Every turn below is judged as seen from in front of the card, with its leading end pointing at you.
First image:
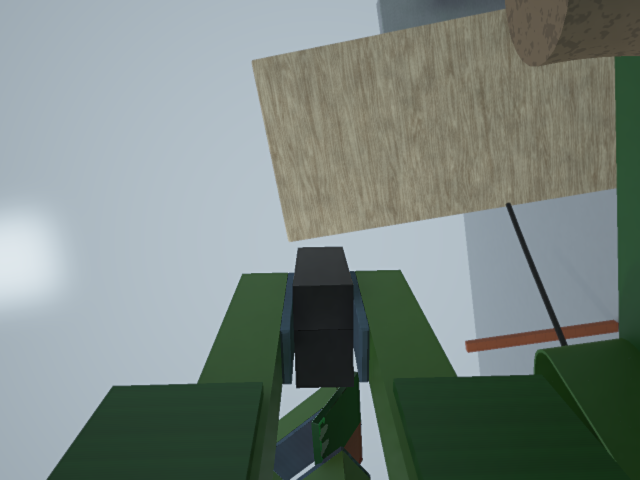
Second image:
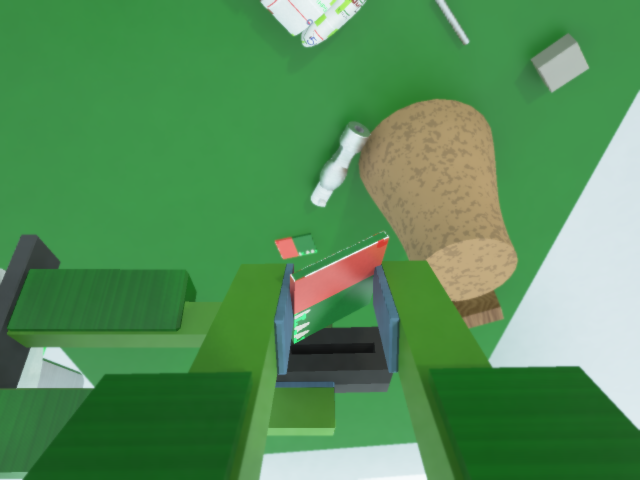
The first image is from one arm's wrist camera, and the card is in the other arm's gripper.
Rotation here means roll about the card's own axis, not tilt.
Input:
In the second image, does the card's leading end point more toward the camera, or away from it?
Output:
Away
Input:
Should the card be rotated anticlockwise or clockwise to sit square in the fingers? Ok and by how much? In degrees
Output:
Anticlockwise, 30 deg
